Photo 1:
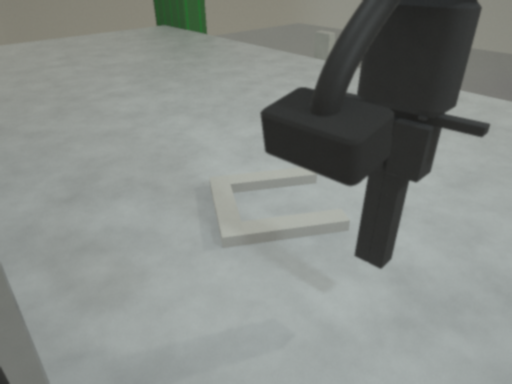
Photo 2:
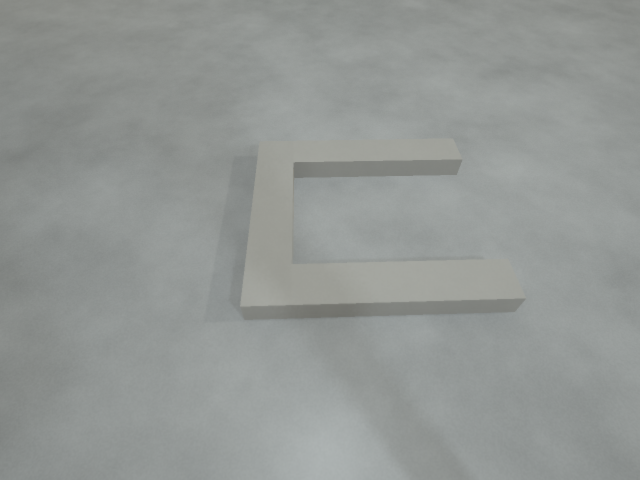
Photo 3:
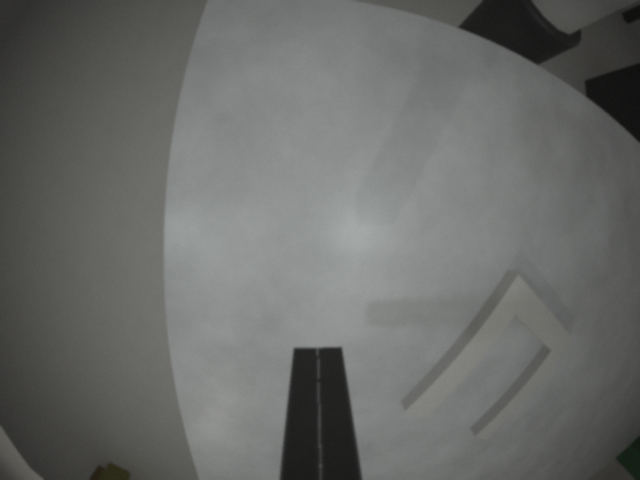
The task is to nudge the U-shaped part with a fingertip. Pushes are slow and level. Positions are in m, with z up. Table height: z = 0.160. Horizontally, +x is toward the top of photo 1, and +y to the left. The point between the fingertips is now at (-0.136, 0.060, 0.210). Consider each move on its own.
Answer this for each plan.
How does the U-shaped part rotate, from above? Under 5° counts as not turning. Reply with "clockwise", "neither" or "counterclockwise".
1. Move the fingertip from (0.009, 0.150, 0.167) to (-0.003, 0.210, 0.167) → neither
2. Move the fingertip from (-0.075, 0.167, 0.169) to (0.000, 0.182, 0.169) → clockwise
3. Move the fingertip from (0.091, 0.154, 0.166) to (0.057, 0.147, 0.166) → neither
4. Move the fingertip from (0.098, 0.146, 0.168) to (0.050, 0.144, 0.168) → neither
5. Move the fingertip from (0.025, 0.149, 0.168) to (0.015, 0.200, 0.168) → counterclockwise
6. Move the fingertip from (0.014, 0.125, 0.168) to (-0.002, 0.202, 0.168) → neither
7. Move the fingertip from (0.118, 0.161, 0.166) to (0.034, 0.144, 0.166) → neither
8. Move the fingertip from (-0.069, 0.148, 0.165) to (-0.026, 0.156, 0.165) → clockwise
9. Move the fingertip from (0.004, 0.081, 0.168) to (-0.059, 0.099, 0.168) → clockwise
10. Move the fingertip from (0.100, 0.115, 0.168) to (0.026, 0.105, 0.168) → clockwise
